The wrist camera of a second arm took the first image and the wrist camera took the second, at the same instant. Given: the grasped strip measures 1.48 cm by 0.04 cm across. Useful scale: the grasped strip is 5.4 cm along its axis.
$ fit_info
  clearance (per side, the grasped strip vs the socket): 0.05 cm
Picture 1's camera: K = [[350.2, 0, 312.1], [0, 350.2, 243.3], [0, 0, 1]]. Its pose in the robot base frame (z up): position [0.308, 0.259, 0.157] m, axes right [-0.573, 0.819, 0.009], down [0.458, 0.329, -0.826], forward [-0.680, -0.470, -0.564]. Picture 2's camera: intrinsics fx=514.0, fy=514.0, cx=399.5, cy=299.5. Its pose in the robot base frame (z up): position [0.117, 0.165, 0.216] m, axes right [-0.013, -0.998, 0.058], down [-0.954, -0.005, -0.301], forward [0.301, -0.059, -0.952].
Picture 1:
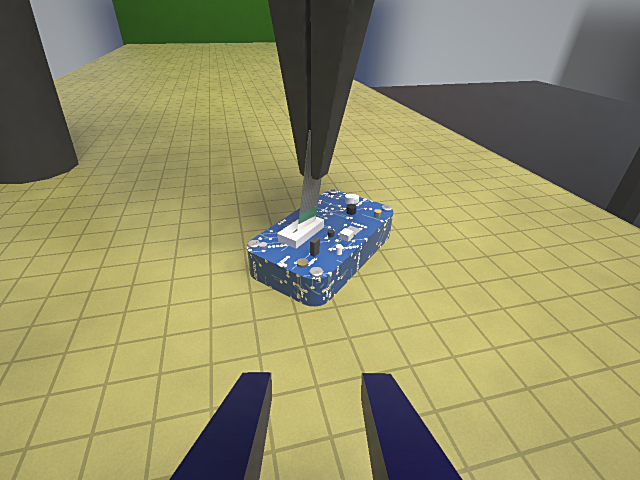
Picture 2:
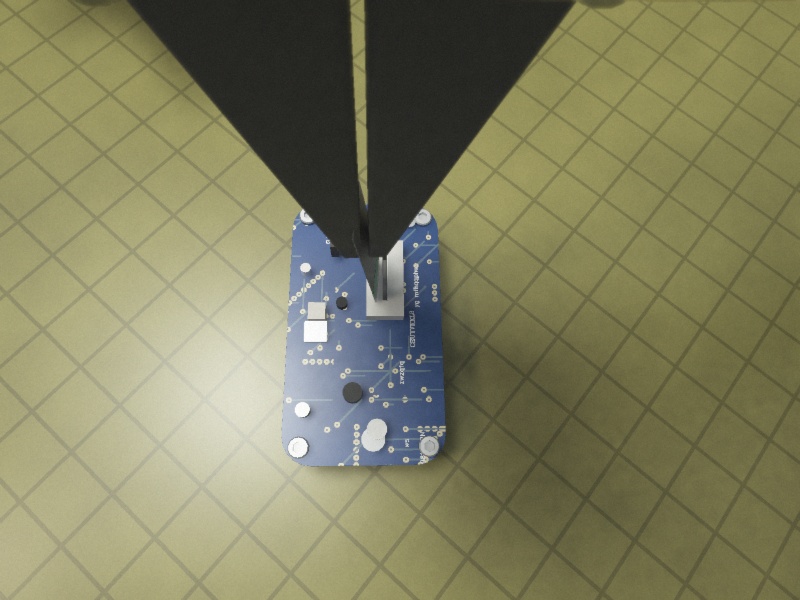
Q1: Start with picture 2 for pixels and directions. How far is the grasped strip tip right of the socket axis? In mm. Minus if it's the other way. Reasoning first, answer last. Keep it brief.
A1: Lower end at (377, 280), socket at (385, 277)
Gap along the axis ≈ 0.6 mm
Pushed straight in, it lands at (377, 281)
Its miss has a component of 7.1 px left
Scale that way ≈ 3.02 px/mm
Offset = 7.1 / 3.02 = 2.4 mm
Answer: -2.4
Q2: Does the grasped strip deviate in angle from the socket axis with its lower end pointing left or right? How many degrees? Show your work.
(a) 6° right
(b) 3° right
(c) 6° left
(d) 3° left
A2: Lower end at (377, 280)
30 mm back along its center line: (367, 247)
If it were straight, that would be at (379, 243)
The difference has a component of 11.7 px left
At about 3.66 px/mm, that's 11.7 / 3.66 = 3.2 mm
Its top leans asin(3.2 / 30) = 6° that way, so its lower end points right
Answer: a
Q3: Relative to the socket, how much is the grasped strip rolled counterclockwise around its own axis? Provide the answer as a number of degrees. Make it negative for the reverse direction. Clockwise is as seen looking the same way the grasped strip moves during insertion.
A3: -5
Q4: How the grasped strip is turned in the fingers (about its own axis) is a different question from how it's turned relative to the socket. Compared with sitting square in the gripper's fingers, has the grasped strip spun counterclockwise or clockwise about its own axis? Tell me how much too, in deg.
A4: 7° clockwise
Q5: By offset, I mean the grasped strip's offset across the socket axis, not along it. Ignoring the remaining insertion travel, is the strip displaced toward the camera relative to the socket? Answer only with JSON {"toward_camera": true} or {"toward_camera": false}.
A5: {"toward_camera": true}
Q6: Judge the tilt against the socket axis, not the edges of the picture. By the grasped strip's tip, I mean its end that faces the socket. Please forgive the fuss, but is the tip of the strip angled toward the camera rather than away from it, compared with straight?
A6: No
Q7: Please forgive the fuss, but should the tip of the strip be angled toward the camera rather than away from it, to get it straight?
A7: Yes
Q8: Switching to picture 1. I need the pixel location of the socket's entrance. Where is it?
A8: (301, 226)
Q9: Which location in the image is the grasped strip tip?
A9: (306, 225)
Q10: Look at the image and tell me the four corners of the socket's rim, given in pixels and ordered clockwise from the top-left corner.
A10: (291, 232), (308, 220), (310, 220), (293, 232)
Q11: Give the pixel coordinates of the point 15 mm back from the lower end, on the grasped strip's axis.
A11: (309, 201)
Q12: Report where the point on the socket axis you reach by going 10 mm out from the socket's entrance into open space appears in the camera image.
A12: (301, 210)
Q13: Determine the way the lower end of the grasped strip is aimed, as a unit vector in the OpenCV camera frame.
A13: [-0.12, 0.80, 0.59]
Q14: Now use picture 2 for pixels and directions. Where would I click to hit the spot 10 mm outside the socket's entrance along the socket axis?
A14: (386, 266)
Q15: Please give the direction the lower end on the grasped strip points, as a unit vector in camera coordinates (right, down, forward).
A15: [0.05, 0.27, 0.96]
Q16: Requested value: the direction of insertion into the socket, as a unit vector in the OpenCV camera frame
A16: [-0.06, 0.30, 0.95]
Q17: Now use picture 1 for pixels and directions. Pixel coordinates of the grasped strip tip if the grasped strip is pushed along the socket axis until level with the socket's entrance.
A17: (306, 226)
